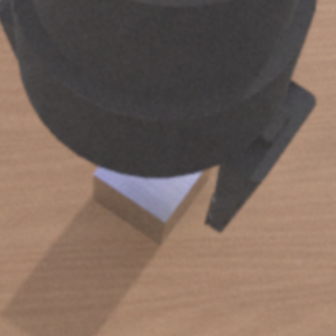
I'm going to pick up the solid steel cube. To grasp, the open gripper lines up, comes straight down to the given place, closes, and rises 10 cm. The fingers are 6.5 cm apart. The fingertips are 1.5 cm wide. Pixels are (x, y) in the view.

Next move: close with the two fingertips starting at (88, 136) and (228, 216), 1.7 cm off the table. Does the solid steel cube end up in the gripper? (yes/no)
yes
